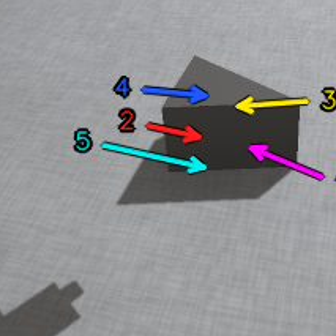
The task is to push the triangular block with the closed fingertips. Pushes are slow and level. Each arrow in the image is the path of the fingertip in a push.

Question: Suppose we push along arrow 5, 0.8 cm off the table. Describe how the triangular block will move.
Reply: It slides, and turns counterclockwise by about 40° (seen from above).
